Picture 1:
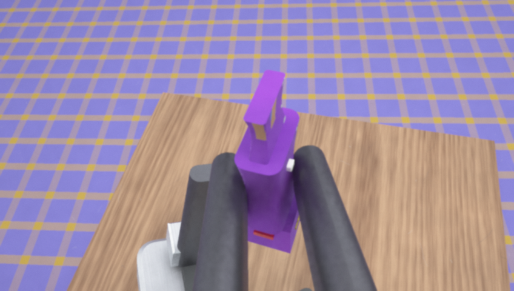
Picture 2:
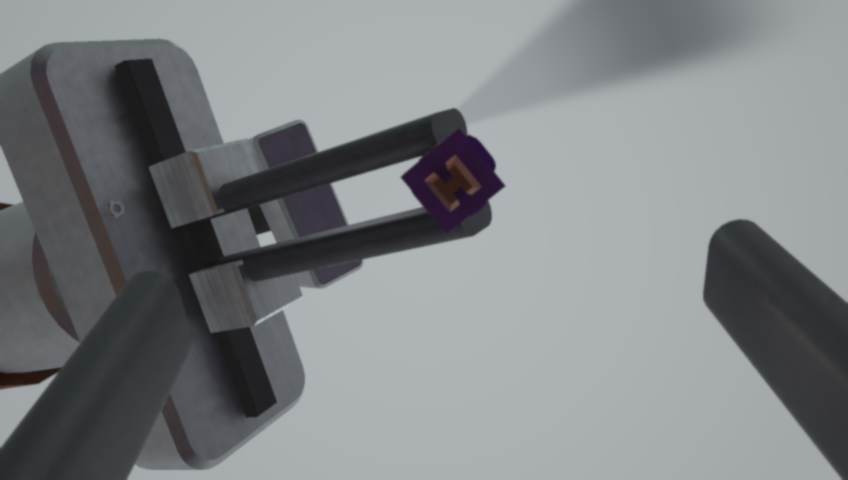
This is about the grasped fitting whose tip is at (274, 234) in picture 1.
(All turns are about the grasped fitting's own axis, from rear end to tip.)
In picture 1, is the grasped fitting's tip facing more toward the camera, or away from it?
away

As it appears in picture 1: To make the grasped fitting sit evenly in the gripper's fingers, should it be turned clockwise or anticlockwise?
anticlockwise
